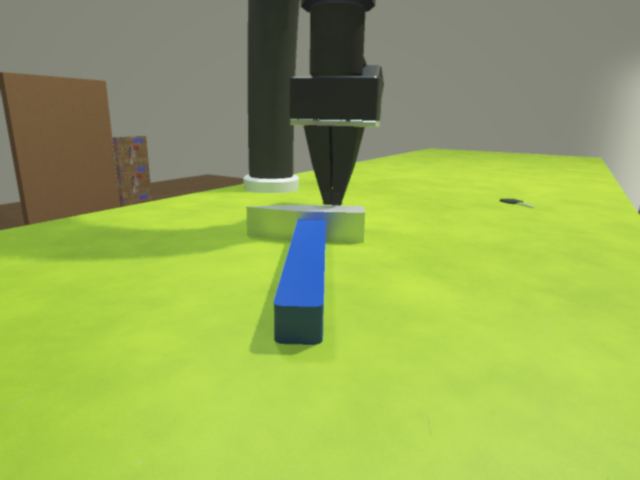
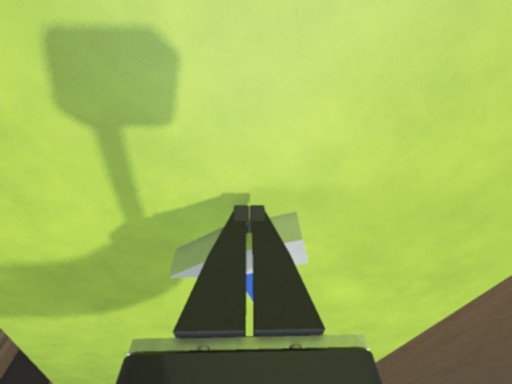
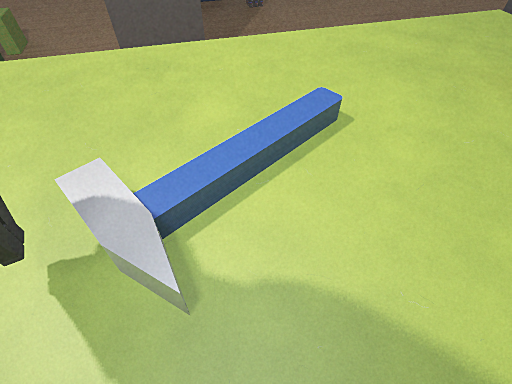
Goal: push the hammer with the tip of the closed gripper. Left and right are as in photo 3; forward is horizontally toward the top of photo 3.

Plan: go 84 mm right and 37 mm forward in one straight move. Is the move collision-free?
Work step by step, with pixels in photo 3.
Path of the gripper's tip: (14, 248) to (182, 195)
Height above the table: 24 mm to 24 mm
After 28 mm, a finger hits the hammer at (74, 207).
Answer: No.
